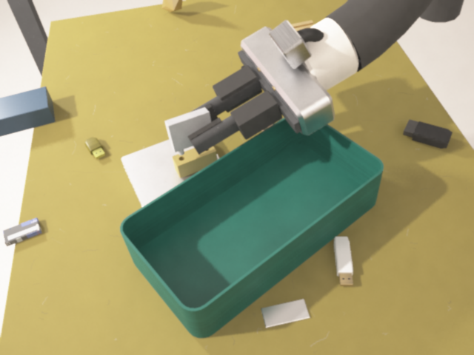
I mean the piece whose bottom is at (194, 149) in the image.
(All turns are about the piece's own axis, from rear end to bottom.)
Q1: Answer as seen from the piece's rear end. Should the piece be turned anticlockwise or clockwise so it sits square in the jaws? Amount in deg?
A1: 0°

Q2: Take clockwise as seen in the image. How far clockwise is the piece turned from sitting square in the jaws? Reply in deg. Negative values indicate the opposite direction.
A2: 0
